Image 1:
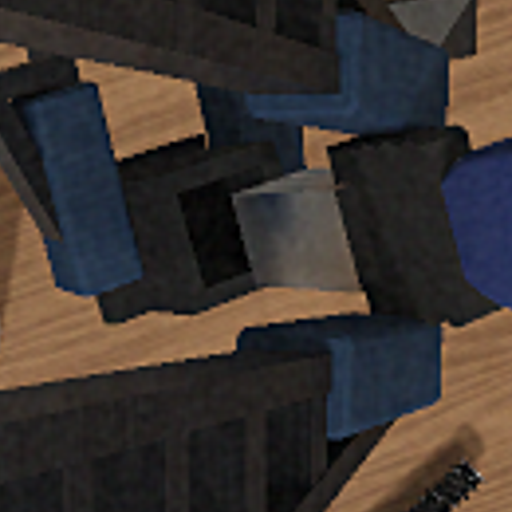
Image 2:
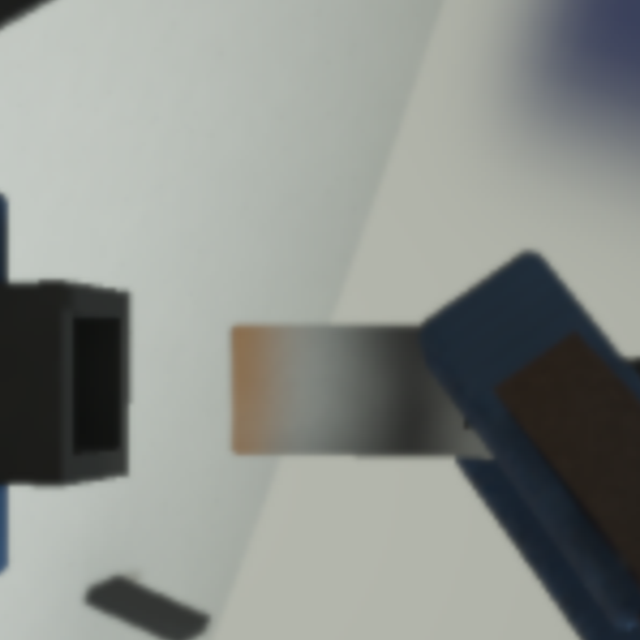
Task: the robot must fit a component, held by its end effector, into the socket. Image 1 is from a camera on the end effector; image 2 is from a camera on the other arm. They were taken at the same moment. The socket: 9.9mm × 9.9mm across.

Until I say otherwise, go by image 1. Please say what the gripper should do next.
It's lined up and straight, so slide it straight in.
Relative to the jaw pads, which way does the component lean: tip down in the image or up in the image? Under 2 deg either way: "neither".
neither
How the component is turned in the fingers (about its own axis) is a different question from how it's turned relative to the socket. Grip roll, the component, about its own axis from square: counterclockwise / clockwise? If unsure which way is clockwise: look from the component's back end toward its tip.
Counterclockwise
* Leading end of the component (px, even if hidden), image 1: (281,226)
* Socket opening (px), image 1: (233,226)
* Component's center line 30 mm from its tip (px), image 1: (470,226)
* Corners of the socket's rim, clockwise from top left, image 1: (176,193), (261,164), (287,257), (204,289)
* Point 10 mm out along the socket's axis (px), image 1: (280,224)
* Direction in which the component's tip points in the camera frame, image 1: [-0.62, -0.03, 0.78]
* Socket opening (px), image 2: (98,383)
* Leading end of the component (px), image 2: (245,389)
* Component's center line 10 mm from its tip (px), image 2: (387,390)
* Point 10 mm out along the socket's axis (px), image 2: (232,383)
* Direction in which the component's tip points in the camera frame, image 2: [-0.94, -0.02, 0.34]
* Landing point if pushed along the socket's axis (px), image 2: (98,388)
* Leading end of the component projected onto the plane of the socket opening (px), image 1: (229,227)
